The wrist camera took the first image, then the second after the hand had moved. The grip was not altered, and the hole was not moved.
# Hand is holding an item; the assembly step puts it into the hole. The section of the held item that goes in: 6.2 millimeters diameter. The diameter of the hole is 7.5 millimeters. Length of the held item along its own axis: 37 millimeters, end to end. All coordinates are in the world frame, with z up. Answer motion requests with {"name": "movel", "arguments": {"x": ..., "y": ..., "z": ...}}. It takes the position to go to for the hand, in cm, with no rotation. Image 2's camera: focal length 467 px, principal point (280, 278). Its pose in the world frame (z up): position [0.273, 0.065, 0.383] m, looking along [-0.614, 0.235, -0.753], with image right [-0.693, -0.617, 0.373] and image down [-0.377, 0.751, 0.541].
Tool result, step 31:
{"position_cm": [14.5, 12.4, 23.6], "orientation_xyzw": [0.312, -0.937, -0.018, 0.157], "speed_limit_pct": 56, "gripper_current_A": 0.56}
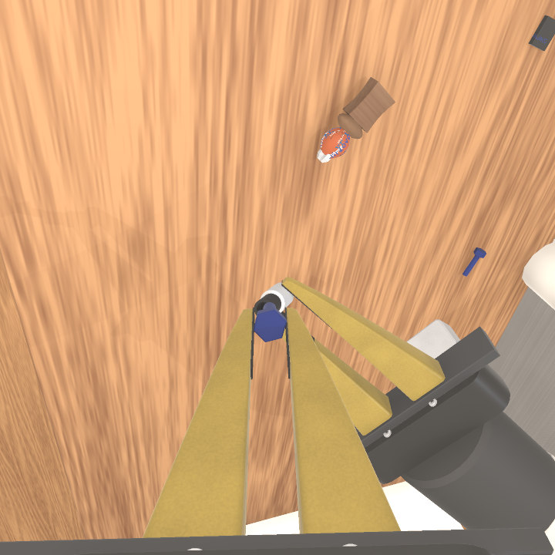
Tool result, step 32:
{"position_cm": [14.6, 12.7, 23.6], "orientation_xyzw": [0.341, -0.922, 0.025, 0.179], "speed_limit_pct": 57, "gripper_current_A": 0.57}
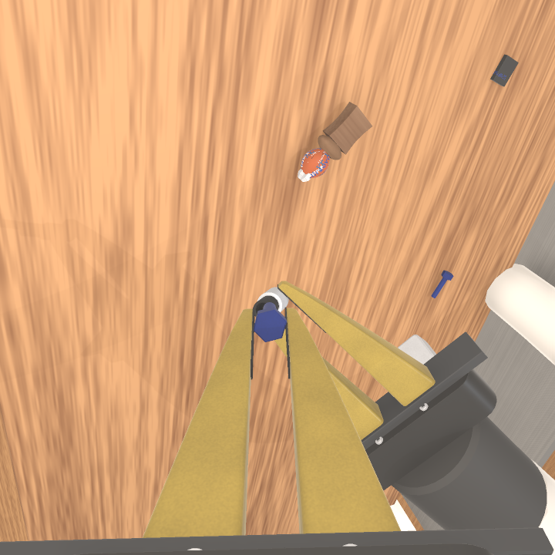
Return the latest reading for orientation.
[0.341, -0.922, 0.025, 0.179]

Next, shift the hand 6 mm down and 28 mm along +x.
{"name": "movel", "arguments": {"x": 17.4, "y": 12.7, "z": 23.0}}

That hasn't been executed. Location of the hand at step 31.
[14.5, 12.4, 23.6]

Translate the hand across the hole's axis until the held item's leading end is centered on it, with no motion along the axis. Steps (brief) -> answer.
Now at [14.6, 12.7, 23.6]
Move by [0.1, 0.4, -0.1]
x: 14.6 + 0.1 = 14.7
y: 12.7 + 0.4 = 13.1
z: 23.6 - 0.1 = 23.5
=> {"name": "movel", "arguments": {"x": 14.7, "y": 13.1, "z": 23.5}}
